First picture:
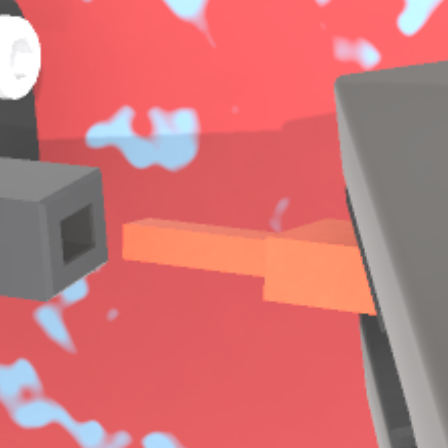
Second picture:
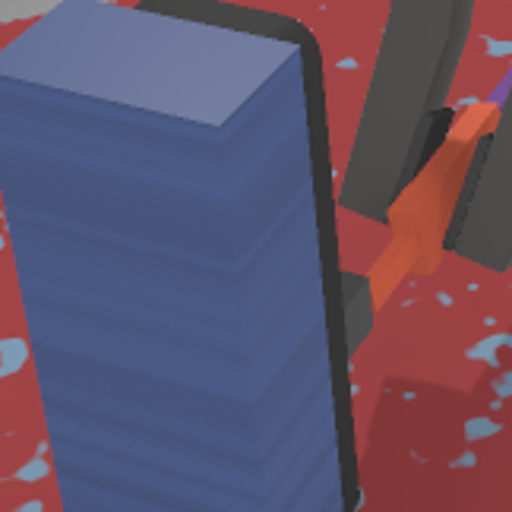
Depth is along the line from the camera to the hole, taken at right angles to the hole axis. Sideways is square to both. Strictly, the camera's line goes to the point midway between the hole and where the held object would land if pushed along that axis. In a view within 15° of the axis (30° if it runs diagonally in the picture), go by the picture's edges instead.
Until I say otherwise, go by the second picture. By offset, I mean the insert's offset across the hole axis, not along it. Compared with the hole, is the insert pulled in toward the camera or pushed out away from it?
Pushed out

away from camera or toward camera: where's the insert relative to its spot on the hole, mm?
away from camera, 2 mm

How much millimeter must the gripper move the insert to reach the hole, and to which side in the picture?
3 mm to the left

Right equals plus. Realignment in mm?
-3 mm

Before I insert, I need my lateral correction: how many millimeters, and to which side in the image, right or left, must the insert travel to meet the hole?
3 mm, left
